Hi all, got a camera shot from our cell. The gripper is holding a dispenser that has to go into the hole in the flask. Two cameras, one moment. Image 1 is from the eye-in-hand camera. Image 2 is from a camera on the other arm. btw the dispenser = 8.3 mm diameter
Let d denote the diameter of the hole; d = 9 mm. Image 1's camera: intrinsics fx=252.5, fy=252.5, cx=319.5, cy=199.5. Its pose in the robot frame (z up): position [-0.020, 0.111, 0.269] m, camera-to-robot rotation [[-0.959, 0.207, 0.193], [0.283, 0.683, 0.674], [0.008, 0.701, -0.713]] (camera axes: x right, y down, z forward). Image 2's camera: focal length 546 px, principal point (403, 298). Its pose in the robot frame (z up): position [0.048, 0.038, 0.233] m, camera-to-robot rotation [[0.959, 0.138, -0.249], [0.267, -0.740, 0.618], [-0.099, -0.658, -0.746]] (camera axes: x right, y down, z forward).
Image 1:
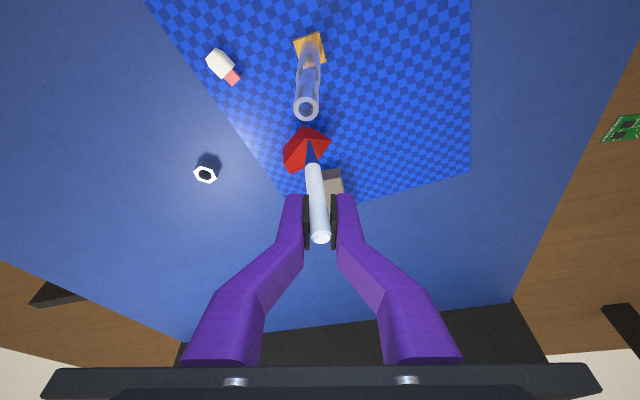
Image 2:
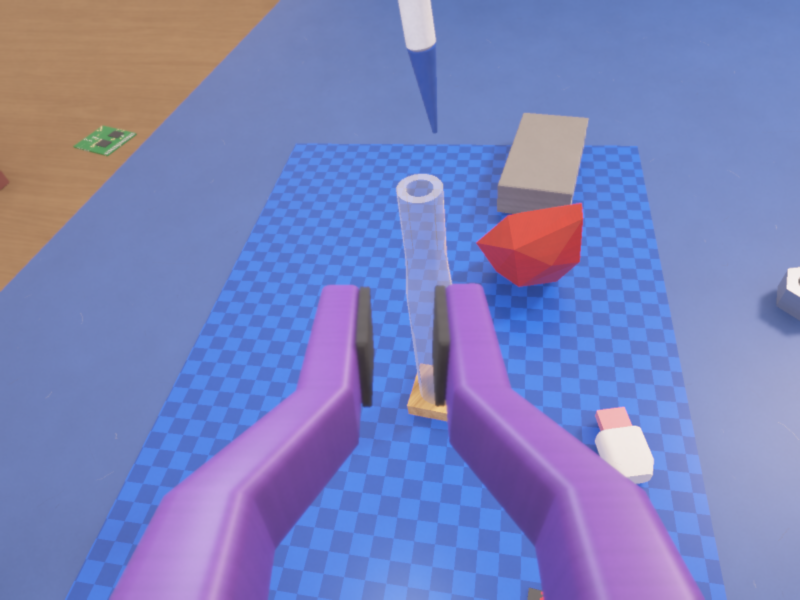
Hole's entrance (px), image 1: (305, 109)
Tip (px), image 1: (308, 140)
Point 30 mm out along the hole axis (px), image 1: (304, 136)
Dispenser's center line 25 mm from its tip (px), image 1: (312, 166)
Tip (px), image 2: (435, 132)
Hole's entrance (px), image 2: (419, 188)
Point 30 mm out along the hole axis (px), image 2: (411, 100)
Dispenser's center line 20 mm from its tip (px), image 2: (425, 70)
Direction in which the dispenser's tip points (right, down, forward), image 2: [0.18, 0.68, 0.71]
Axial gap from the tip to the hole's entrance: 11.7 mm
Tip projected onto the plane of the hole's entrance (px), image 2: (437, 163)
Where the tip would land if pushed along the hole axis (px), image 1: (309, 130)

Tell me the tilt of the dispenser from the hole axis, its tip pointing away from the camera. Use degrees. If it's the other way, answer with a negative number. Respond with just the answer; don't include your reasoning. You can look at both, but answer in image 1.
1

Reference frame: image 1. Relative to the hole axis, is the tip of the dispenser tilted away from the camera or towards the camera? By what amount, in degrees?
1° away

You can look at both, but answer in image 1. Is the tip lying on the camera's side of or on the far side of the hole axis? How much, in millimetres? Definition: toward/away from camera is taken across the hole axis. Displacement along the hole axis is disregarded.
13.7 mm to the far side

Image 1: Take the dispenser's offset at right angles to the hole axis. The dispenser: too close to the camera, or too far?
Too far

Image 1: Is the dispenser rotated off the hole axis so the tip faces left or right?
Left

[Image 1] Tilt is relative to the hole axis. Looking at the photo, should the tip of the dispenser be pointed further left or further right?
It should be pointed further right.
